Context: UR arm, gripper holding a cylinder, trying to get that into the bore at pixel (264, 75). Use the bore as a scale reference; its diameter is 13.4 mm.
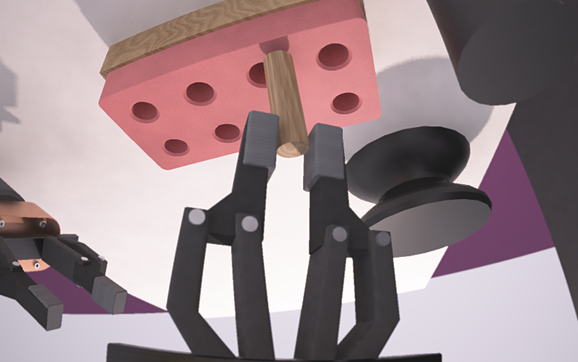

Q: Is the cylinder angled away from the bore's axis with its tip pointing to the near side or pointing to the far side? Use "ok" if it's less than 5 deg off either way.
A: Near side
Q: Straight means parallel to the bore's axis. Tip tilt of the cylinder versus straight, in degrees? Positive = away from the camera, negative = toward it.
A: -8°
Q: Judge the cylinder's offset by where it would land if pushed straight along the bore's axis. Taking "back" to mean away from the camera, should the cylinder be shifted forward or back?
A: back
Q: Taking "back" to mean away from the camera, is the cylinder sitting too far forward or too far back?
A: too far forward
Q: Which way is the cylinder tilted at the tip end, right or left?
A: Left
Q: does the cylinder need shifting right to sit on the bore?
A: no
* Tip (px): [278, 60]
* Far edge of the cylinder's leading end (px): [278, 69]
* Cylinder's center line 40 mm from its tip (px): [292, 145]
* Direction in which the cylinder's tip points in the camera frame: [-0.19, -0.89, 0.40]
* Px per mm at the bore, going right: 2.3
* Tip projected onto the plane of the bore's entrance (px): [277, 54]
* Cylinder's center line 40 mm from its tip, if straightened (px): [283, 137]
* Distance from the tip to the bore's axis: 0.013 m
